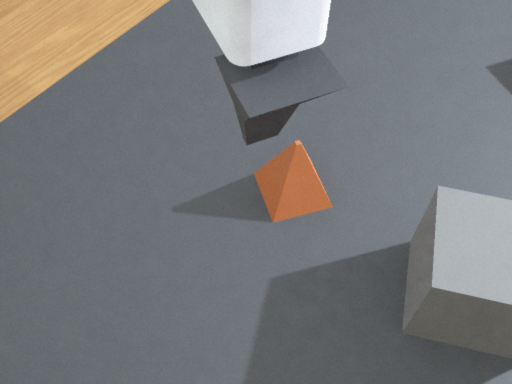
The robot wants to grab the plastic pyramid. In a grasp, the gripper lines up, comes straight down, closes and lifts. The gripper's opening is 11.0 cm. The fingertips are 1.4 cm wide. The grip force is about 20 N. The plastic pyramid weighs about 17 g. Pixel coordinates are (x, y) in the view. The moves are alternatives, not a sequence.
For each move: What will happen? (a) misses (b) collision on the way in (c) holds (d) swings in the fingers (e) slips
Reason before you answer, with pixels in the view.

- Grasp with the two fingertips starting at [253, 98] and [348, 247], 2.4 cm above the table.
Way in: clear.
The fingers overlap it by 1.8 cm from their tips.
Width at the pads: 1.7 cm
Once gripped, the pads press on it about 20° from head-on.
Weight: about 17 g
Center of mass: [293, 178], 0.0 cm horizontally from the middle of where it's gripped
The pads can hold that.
Answer: c

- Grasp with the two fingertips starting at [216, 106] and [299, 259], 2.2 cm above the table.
Way in: clear.
Between the pads: nothing. They close 0.7 cm to the side of it.
Answer: a

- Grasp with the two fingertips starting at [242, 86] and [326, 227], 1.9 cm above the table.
Way in: clear.
The fingers overlap it by 2.3 cm from their tips.
Width at the pads: 1.9 cm
Once gripped, the pads press on it about 20° from head-on.
Weight: about 17 g
Center of mass: [293, 178], 0.1 cm horizontally from the middle of where it's gripped
The pads can hold that.
Answer: c
